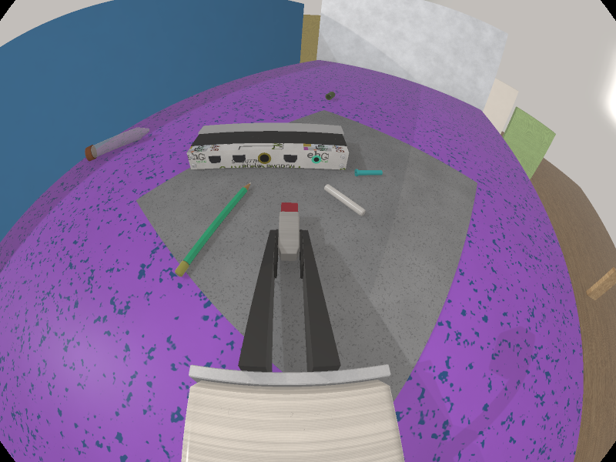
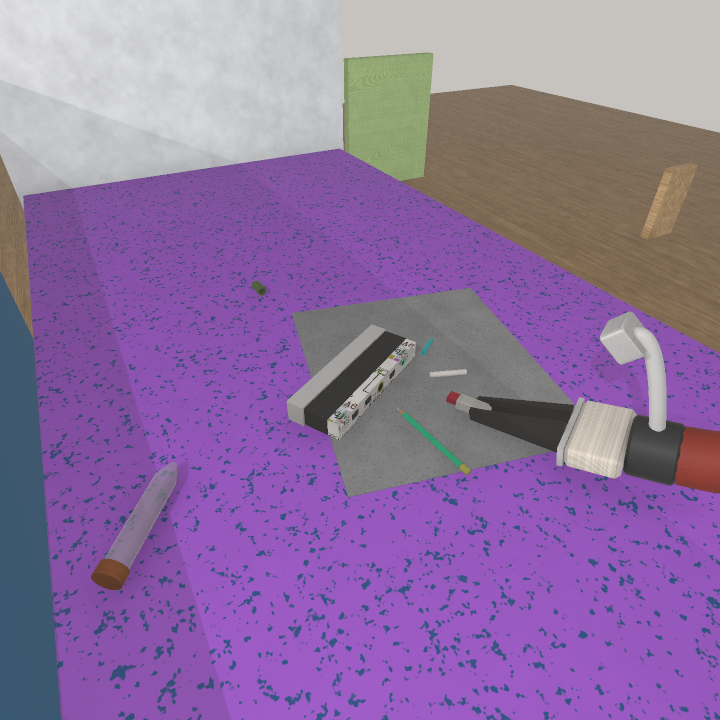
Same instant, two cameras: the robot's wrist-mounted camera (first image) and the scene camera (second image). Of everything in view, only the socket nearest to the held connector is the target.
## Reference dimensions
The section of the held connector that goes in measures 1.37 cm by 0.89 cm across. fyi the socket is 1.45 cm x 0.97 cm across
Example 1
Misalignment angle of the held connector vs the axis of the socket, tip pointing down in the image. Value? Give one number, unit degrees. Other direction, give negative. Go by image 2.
0.1
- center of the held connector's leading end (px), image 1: [289, 206]
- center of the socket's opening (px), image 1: [290, 158]
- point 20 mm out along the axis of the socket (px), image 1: [290, 168]
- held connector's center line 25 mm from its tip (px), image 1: [289, 228]
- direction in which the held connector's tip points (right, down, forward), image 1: [-0.04, -0.76, 0.65]
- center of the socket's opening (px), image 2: [392, 374]
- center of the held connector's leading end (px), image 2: [448, 396]
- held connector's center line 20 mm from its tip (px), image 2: [464, 402]
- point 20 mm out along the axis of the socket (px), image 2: [406, 380]
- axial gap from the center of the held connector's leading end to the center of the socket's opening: 77.4 mm
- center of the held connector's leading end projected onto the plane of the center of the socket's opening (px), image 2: [392, 374]
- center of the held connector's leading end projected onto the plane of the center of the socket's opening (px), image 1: [290, 158]
